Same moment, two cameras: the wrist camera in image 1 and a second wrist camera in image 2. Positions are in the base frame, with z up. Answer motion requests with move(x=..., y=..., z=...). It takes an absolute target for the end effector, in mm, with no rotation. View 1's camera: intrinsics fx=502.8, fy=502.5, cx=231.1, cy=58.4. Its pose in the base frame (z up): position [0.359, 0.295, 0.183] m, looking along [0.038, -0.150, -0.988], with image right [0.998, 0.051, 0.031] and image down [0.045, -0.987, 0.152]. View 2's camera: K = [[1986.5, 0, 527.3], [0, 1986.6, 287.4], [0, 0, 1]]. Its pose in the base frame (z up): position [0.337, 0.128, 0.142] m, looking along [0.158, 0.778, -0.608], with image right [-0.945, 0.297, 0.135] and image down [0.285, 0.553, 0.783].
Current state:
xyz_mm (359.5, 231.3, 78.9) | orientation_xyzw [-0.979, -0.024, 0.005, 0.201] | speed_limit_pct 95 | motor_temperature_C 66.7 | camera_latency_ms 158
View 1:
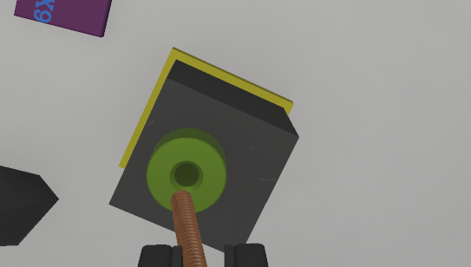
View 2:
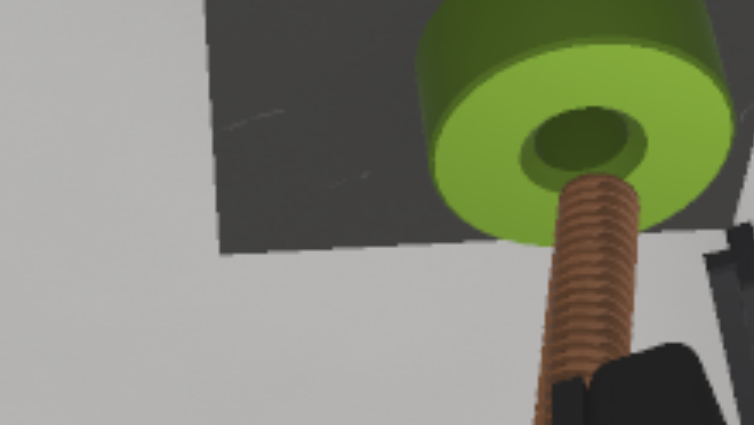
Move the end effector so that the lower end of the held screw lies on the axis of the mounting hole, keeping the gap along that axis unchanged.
move(x=360.4, y=234.6, z=78.9)
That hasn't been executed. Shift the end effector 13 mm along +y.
move(x=359.5, y=244.3, z=78.9)
